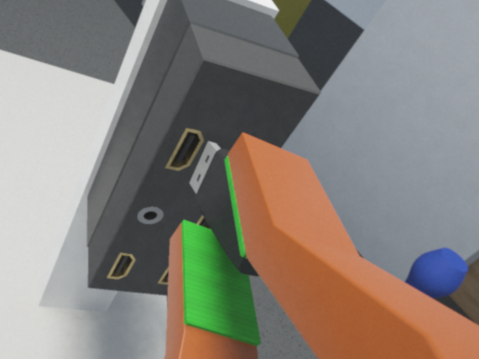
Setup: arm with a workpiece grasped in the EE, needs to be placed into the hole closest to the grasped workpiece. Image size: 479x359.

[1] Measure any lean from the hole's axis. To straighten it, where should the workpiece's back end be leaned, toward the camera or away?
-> It should be leaned away from the camera.
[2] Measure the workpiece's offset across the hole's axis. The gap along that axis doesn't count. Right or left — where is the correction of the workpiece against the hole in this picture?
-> Left
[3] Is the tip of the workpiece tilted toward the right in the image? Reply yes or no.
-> no
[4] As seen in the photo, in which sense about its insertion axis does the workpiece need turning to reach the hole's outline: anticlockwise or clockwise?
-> anticlockwise
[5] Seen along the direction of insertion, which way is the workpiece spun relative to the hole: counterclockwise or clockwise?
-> It's spun clockwise.
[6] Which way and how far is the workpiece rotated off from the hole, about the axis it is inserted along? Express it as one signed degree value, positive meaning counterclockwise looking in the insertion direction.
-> -4°
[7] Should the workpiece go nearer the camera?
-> Yes
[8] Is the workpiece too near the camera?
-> No
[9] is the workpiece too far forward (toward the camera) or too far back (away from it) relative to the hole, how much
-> too far back, 1 mm
